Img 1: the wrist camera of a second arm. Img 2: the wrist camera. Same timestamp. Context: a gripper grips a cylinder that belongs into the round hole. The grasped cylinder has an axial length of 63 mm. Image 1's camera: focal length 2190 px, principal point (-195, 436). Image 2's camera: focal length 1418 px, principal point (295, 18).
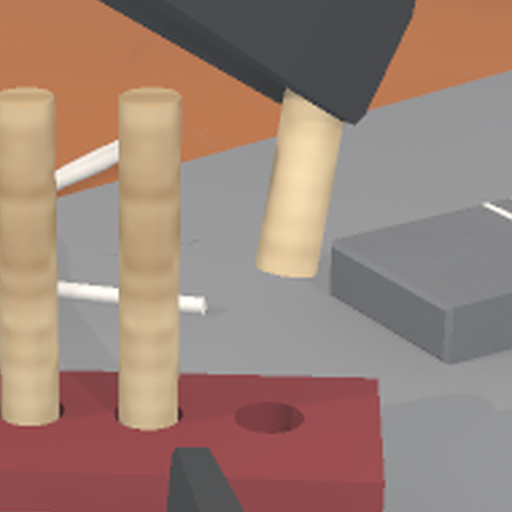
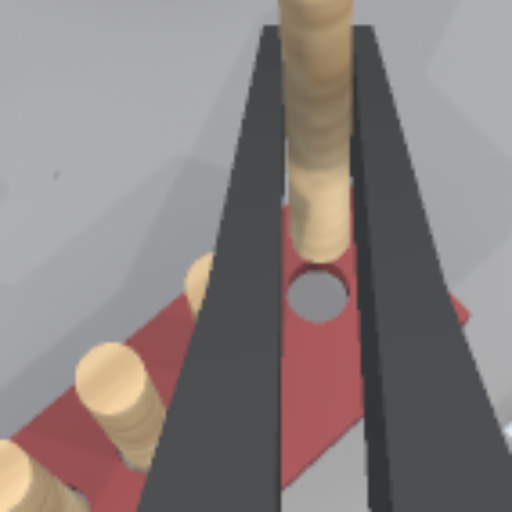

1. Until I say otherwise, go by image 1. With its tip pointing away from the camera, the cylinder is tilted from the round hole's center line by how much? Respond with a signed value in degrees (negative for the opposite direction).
-11
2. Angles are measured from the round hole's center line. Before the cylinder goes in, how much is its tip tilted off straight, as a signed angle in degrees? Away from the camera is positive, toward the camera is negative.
-11°
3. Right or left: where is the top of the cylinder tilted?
right
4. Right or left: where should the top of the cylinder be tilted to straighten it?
left
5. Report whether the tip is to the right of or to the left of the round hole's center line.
right
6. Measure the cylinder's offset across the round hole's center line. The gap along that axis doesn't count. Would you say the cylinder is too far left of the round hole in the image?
No
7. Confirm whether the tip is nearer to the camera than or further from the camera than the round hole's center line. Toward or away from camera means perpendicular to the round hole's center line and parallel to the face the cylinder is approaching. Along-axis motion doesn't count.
further
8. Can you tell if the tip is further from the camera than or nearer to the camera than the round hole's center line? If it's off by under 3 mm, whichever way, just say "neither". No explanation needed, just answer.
neither
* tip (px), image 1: (285, 269)
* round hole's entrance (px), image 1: (269, 417)
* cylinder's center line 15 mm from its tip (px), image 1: (305, 155)
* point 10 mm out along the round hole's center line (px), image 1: (271, 349)
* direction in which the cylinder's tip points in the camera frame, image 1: [-0.10, 0.95, 0.31]
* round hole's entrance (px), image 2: (317, 291)
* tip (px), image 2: (320, 236)
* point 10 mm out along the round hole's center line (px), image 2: (318, 273)
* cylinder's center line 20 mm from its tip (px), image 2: (318, 155)
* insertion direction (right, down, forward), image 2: [0.00, 0.42, 0.91]
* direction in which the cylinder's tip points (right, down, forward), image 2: [0.02, 0.62, 0.78]
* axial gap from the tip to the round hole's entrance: 0.0207 m
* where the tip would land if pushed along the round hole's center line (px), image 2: (318, 276)
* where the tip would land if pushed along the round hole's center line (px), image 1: (280, 412)
